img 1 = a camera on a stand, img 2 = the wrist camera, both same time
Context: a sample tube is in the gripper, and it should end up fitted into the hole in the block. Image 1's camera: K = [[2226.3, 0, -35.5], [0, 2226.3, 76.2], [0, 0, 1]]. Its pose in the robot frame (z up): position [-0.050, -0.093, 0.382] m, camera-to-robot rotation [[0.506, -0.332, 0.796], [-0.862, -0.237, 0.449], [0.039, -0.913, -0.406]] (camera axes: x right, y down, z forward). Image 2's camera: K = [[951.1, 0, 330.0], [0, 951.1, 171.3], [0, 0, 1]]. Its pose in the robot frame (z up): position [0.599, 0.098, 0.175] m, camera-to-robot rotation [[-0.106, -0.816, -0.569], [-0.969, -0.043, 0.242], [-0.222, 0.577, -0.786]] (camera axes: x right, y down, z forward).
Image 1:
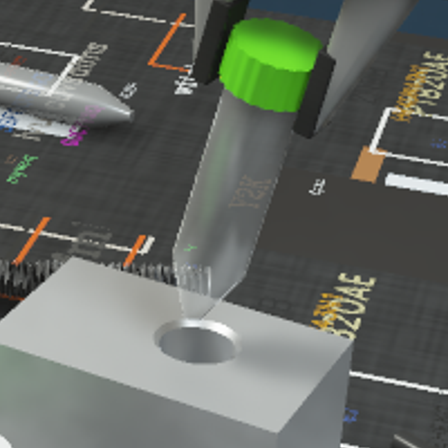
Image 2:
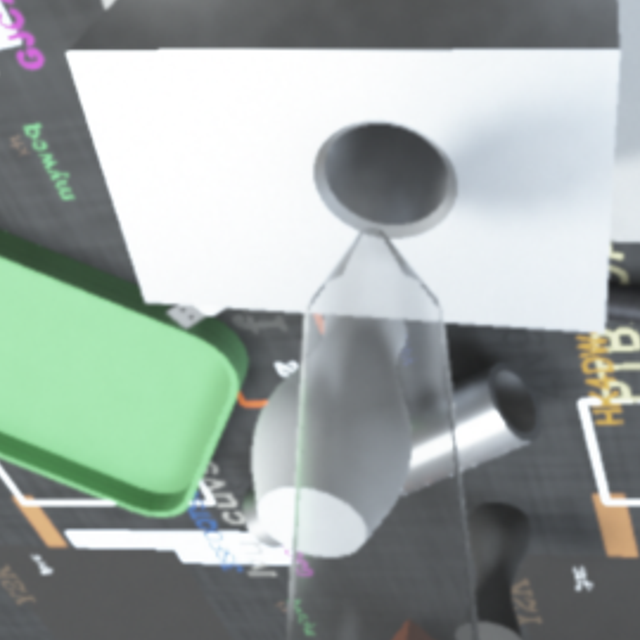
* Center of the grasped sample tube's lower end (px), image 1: (191, 315)
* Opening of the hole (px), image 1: (197, 341)
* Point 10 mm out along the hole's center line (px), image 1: (200, 312)
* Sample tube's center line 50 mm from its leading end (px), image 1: (235, 180)
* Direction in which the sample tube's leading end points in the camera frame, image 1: [-0.20, 0.84, 0.51]
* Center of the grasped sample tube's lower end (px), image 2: (371, 239)
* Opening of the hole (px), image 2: (384, 181)
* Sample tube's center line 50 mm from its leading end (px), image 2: (378, 481)
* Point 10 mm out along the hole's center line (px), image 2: (373, 215)
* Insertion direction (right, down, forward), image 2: [0.22, -0.58, 0.79]
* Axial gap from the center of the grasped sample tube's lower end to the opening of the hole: 1.10 cm
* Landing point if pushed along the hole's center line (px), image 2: (382, 202)
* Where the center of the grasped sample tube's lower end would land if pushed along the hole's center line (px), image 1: (189, 347)

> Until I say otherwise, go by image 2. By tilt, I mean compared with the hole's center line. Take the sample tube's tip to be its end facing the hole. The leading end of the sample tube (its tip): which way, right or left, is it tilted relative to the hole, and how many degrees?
Left, 12°

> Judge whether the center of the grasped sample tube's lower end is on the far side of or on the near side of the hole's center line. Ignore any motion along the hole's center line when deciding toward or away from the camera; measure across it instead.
Far side
